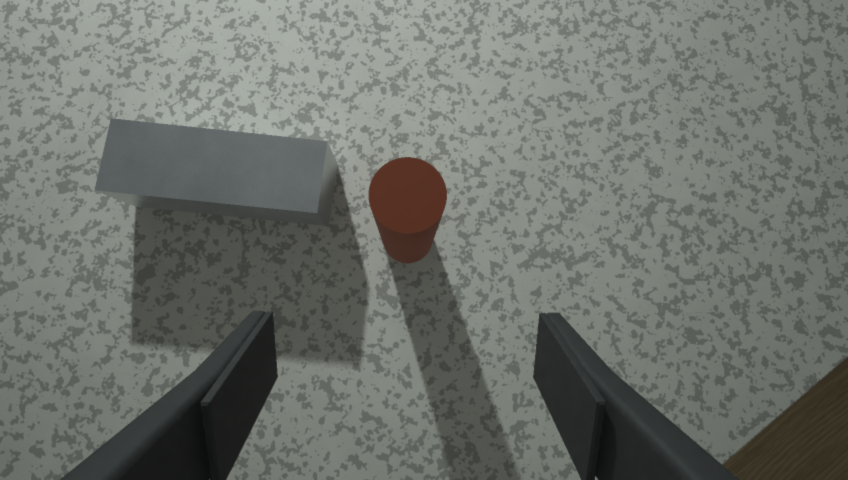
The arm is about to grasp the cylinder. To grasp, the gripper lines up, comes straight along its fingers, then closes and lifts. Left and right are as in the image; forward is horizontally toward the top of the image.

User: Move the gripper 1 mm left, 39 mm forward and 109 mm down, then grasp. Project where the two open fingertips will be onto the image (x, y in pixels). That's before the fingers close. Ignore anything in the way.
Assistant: (341, 250) and (470, 251)

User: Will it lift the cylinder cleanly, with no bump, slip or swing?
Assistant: No.
